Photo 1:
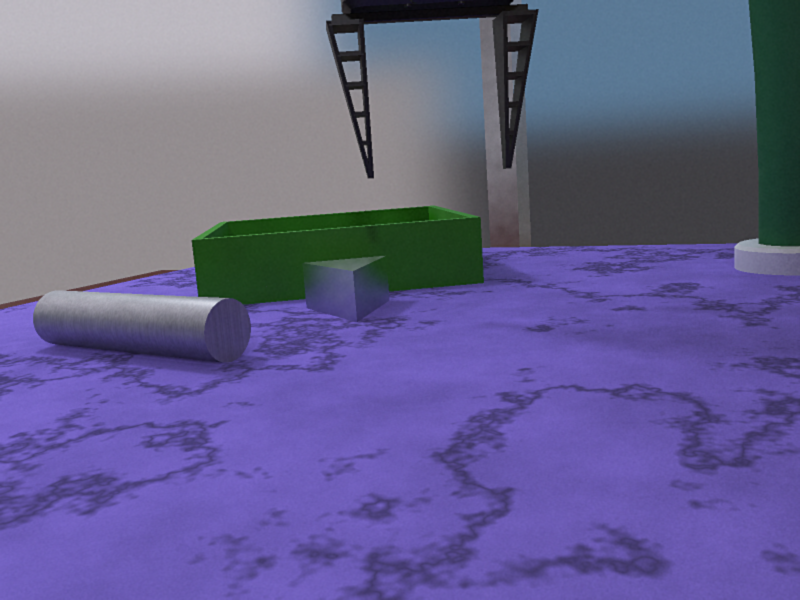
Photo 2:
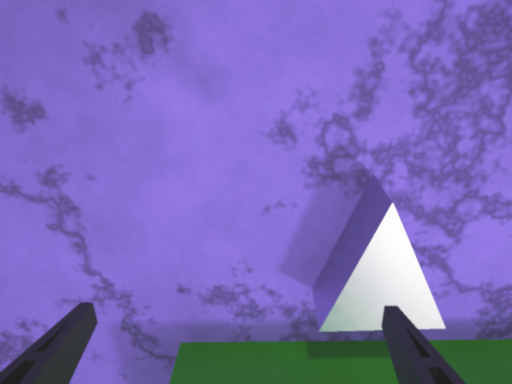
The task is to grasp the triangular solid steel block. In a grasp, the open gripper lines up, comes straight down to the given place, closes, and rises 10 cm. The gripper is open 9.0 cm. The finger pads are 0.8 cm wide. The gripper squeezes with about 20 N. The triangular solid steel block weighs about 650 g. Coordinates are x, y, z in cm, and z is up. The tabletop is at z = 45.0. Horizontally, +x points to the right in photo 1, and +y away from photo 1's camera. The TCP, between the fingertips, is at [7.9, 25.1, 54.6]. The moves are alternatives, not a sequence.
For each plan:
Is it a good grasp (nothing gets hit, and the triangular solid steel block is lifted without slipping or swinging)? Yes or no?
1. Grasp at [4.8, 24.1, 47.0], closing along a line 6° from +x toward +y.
No
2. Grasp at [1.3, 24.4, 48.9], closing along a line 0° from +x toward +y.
No
